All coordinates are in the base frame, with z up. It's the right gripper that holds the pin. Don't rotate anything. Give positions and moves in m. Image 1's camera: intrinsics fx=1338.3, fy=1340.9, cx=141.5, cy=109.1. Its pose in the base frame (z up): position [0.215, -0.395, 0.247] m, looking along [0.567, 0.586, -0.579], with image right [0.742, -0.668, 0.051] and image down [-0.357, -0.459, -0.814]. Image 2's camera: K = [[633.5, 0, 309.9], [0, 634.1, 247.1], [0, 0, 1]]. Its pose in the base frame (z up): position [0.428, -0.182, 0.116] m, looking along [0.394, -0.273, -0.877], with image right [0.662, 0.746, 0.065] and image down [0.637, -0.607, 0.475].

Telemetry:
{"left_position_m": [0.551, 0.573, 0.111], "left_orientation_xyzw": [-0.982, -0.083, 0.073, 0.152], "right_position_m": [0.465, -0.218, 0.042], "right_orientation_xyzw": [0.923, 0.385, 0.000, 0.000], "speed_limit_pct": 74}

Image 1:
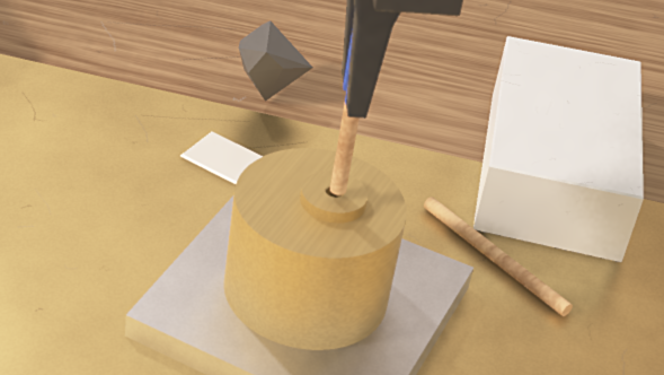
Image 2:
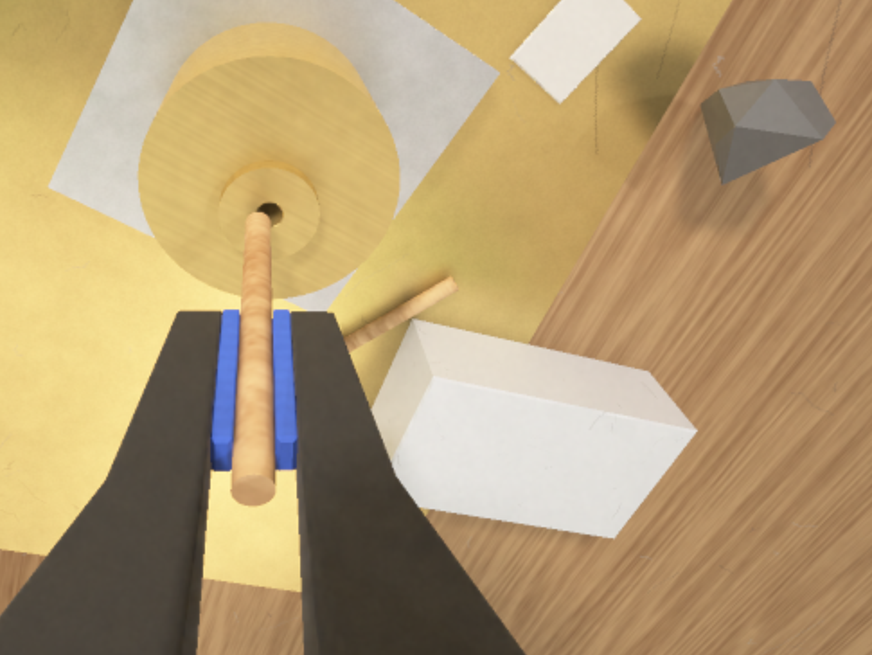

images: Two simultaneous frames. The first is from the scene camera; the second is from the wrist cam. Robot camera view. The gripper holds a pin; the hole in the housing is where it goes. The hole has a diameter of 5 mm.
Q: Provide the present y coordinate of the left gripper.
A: 0.573
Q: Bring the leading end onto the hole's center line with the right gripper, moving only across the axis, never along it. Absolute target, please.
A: [0.466, -0.216, 0.042]
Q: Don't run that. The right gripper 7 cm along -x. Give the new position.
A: [0.395, -0.218, 0.042]
